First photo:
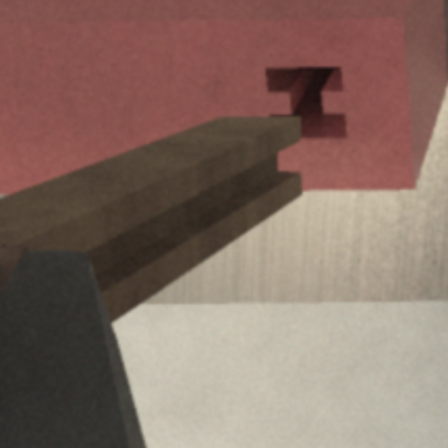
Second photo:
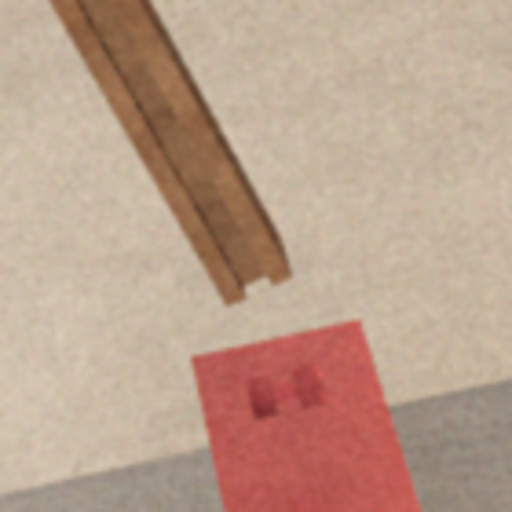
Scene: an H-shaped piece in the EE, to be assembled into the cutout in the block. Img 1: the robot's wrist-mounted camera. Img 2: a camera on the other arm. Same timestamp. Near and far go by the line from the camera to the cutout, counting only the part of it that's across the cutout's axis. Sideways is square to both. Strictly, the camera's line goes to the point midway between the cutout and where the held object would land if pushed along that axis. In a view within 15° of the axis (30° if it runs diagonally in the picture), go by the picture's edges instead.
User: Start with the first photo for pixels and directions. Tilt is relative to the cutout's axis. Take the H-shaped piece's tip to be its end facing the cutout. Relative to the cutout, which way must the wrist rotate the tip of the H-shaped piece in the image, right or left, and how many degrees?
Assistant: Left, 9 degrees

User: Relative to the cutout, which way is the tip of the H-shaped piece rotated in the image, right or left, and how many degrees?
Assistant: Right, 9 degrees

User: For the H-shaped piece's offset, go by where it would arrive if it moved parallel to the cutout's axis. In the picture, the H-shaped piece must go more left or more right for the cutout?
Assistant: More right

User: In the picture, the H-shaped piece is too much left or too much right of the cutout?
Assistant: Too much left

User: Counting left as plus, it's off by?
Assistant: 1 mm

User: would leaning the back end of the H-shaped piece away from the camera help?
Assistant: yes

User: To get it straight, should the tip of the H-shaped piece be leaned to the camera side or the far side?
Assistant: Lean it 12° to the camera side.
